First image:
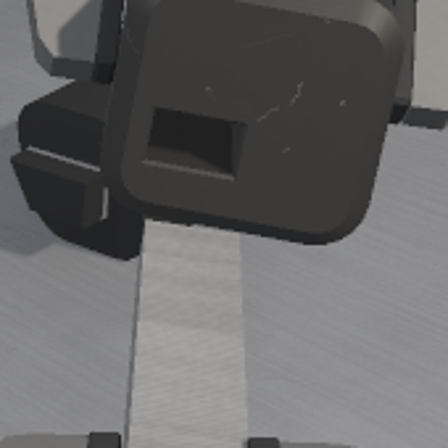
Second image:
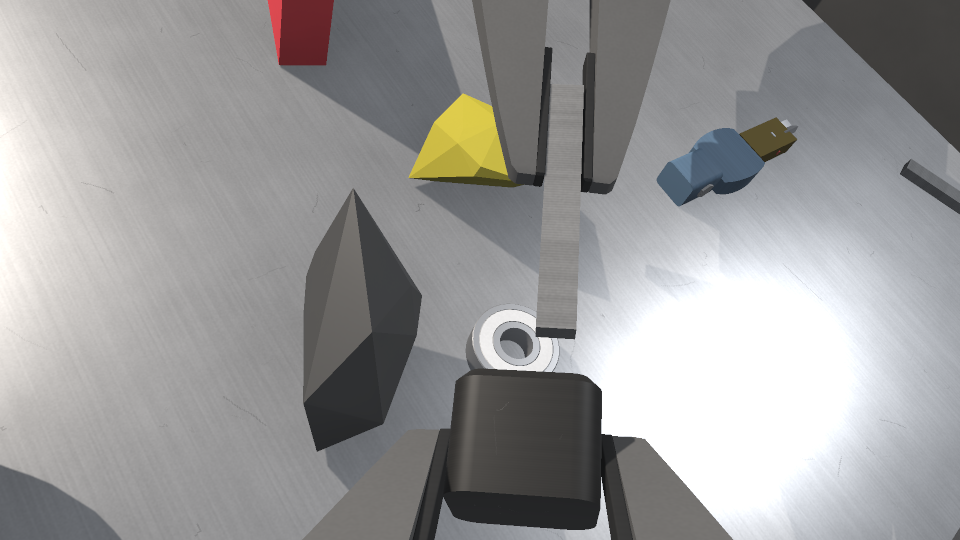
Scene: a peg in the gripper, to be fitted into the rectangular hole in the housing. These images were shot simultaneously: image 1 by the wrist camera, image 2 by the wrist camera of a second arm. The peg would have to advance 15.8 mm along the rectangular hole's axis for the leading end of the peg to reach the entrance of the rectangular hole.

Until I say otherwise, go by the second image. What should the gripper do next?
Move the peg 4.3 mm nearer to the camera. Then slide it straight in.

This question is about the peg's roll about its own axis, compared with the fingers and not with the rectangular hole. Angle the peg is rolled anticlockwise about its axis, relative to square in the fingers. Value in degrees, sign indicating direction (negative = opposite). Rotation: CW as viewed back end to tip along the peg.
-8
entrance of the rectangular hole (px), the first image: (194, 143)
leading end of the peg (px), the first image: (188, 253)
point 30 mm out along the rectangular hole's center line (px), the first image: (191, 271)
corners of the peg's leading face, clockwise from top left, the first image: (145, 219), (239, 234), (230, 286), (137, 271)
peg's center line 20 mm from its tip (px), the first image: (185, 354)
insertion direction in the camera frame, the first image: [0.06, -0.27, 0.96]
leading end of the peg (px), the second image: (555, 333)
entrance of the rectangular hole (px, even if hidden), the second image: (554, 400)
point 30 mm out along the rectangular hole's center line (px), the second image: (560, 261)
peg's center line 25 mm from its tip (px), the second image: (560, 228)
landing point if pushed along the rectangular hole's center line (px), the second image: (552, 408)
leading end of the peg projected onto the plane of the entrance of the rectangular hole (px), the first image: (189, 187)

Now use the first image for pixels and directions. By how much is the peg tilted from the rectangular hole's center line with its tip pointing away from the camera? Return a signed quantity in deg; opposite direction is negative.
0
